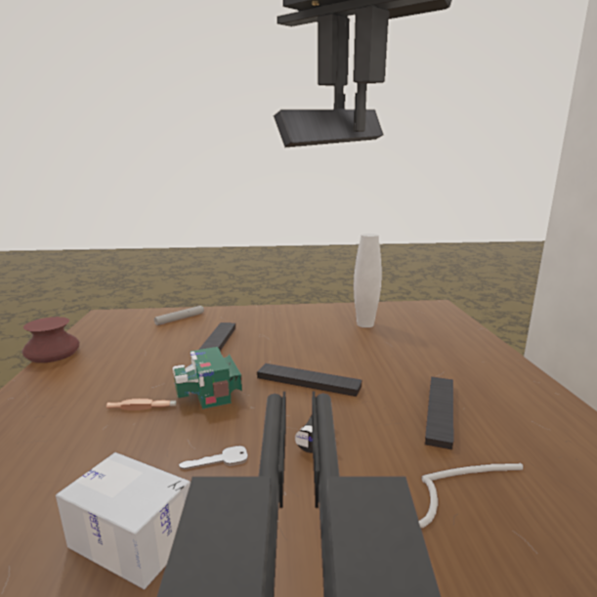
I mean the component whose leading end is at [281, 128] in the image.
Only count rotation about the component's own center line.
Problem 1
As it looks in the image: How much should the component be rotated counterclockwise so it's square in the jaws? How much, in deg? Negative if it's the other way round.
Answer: -27
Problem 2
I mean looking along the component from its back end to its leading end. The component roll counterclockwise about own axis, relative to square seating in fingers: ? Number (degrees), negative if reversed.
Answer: -27
